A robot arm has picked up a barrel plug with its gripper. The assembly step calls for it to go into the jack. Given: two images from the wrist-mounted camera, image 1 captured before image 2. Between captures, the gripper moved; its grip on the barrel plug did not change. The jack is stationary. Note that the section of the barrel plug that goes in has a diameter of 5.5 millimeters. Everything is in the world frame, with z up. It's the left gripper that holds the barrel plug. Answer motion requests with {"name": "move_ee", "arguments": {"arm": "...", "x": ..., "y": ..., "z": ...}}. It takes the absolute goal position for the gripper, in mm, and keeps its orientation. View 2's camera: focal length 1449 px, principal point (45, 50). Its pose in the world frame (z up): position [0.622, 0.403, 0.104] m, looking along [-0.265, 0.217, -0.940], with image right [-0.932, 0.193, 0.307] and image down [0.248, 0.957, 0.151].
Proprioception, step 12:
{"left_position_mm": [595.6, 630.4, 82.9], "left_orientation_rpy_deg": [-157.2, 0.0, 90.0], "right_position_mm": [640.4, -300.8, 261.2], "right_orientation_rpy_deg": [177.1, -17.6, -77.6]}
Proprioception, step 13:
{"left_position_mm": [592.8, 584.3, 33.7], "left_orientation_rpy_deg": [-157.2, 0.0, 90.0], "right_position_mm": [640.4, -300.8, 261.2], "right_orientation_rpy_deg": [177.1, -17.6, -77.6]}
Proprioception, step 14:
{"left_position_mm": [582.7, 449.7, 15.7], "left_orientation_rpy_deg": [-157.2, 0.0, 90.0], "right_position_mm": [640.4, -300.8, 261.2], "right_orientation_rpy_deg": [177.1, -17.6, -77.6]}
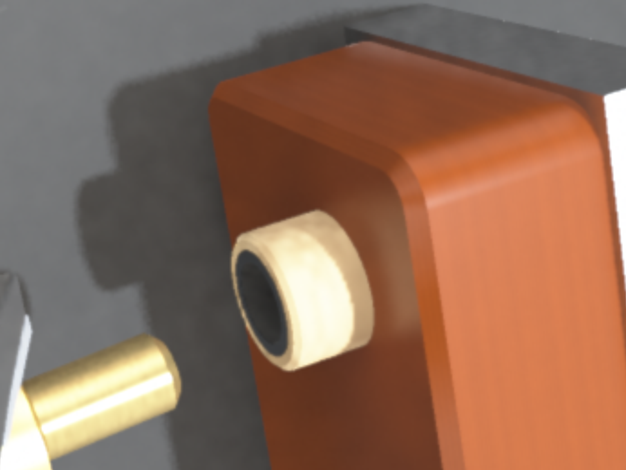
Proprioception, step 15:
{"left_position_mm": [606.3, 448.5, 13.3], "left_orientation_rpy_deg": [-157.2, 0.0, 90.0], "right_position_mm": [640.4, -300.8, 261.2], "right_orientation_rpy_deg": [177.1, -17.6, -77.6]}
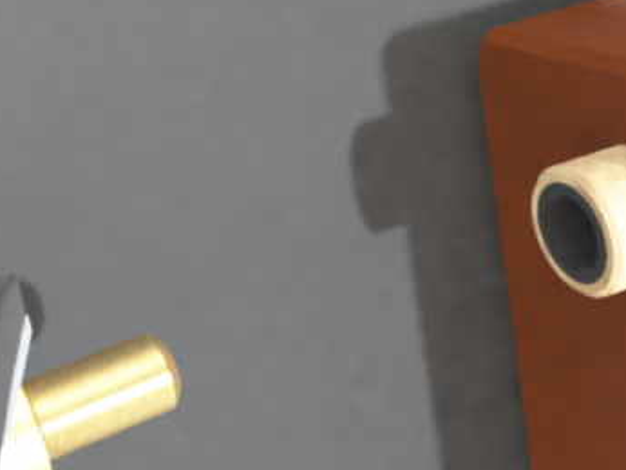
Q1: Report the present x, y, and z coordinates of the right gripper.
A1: [640.4, -300.8, 261.2]
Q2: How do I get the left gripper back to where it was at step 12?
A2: {"name": "move_ee", "arguments": {"arm": "left", "x": 595.6, "y": 630.4, "z": 82.9}}
